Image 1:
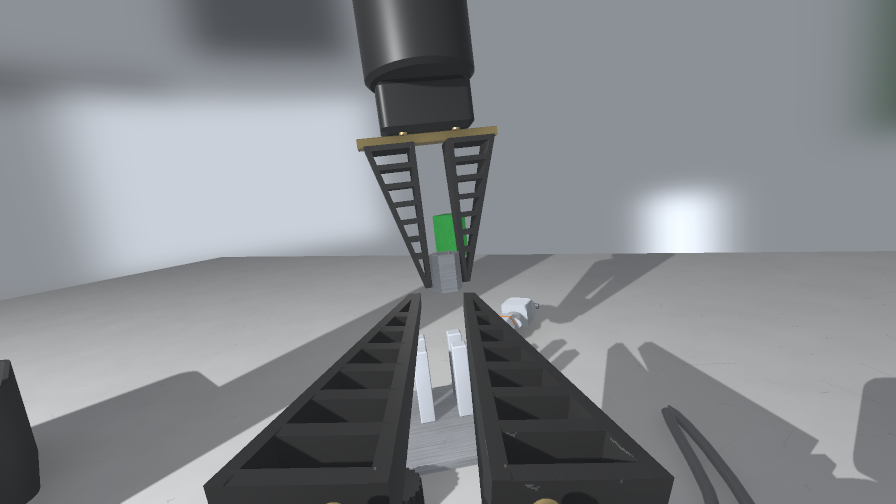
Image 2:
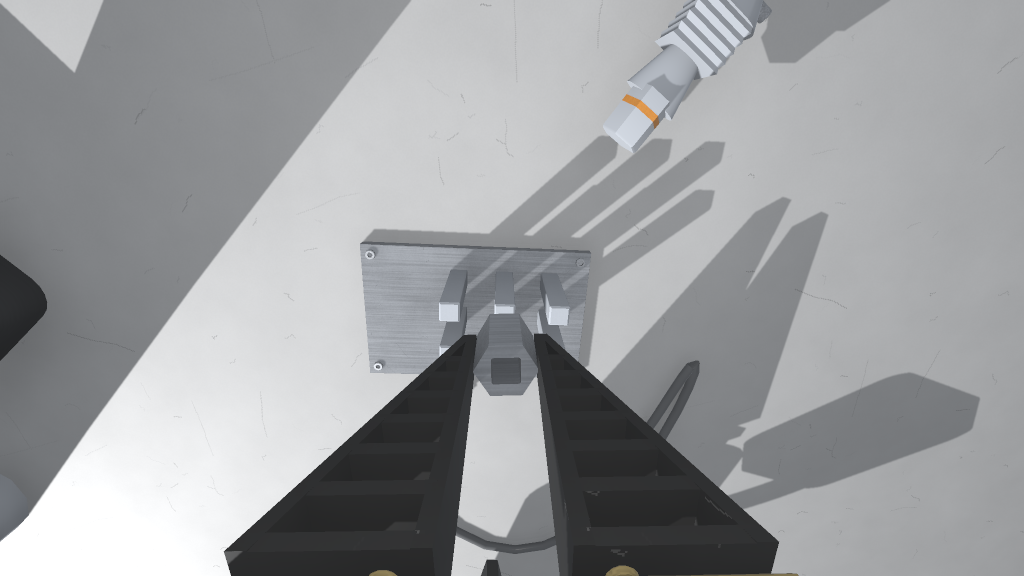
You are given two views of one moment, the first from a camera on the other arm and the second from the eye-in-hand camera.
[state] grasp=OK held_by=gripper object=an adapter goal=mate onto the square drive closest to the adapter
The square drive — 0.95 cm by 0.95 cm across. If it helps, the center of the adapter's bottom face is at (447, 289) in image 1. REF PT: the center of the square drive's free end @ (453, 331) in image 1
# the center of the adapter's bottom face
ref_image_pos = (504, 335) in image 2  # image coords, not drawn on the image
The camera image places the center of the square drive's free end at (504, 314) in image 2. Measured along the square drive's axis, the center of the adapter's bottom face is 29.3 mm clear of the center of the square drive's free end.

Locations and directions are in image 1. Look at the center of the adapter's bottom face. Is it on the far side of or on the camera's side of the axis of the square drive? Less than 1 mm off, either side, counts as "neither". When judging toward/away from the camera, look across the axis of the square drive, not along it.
Far side

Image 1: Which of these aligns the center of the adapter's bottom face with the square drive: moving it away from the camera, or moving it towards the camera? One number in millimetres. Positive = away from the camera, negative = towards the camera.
-4.2

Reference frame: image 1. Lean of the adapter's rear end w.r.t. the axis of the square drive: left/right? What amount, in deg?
0°

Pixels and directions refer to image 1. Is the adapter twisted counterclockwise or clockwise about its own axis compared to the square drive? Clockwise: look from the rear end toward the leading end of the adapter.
Counterclockwise

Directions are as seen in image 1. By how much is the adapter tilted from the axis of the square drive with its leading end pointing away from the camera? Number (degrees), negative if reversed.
-1

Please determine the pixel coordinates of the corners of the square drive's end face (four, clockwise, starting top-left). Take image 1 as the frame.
(447, 330), (458, 328), (459, 332), (448, 334)

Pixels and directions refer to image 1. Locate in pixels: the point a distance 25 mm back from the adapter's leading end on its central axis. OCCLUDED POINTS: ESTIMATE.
(443, 254)

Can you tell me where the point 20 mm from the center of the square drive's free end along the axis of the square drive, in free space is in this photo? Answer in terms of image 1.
(450, 304)

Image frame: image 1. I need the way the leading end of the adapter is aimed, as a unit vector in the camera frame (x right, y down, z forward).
[0.10, 0.98, 0.14]

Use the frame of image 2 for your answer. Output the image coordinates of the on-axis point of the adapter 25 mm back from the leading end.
(506, 369)

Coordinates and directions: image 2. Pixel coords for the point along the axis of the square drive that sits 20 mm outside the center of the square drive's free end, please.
(505, 334)

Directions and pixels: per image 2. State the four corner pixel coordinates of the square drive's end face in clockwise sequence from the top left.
(496, 306), (513, 306), (512, 322), (495, 322)

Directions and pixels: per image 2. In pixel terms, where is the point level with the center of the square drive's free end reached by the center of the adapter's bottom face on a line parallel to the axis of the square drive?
(504, 305)

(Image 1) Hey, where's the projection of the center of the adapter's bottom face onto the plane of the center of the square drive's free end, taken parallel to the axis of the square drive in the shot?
(452, 329)
